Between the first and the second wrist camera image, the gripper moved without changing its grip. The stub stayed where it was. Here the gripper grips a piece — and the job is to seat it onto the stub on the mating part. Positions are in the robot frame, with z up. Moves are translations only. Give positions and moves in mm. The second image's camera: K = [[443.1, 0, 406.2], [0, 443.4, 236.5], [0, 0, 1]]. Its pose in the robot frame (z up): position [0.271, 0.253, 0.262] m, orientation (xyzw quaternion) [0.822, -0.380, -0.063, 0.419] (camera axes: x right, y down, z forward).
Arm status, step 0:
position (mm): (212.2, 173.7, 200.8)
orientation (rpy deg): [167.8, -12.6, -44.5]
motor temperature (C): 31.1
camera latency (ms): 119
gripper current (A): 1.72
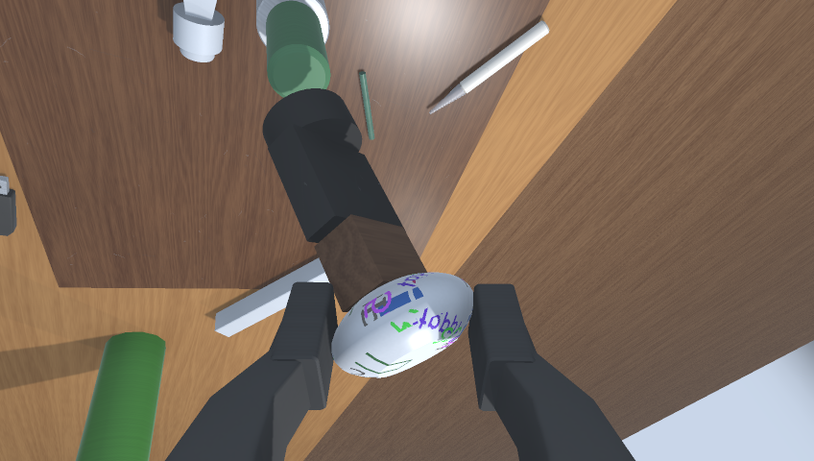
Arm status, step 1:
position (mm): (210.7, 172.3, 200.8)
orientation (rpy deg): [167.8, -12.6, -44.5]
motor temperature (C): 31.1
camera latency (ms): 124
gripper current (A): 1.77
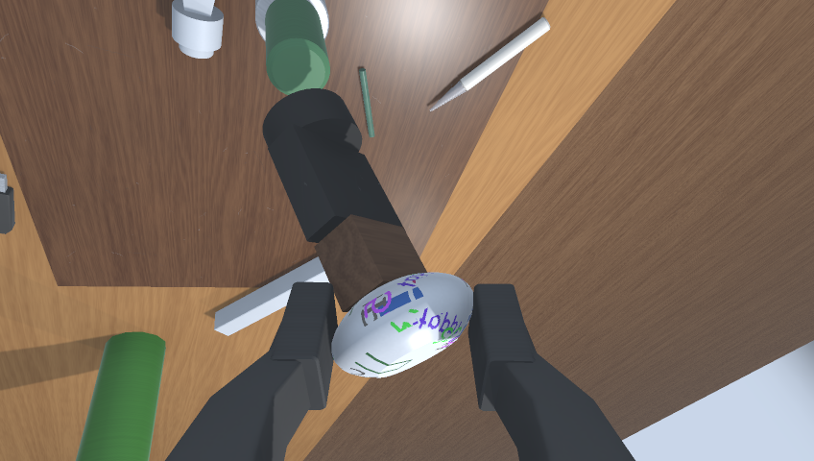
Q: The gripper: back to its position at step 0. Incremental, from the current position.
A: (1.5, 1.4, 0.0)

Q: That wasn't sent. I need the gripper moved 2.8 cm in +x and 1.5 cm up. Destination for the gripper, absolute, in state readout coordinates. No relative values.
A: (238.7, 172.3, 215.8)
